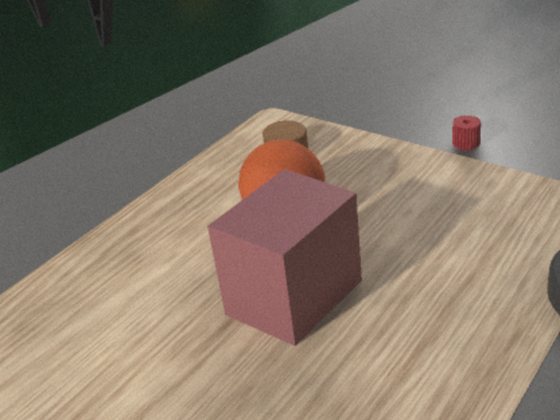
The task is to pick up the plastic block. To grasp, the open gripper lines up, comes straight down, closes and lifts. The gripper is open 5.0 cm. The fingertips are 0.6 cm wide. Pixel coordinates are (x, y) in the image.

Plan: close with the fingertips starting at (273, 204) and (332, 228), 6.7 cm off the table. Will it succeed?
No
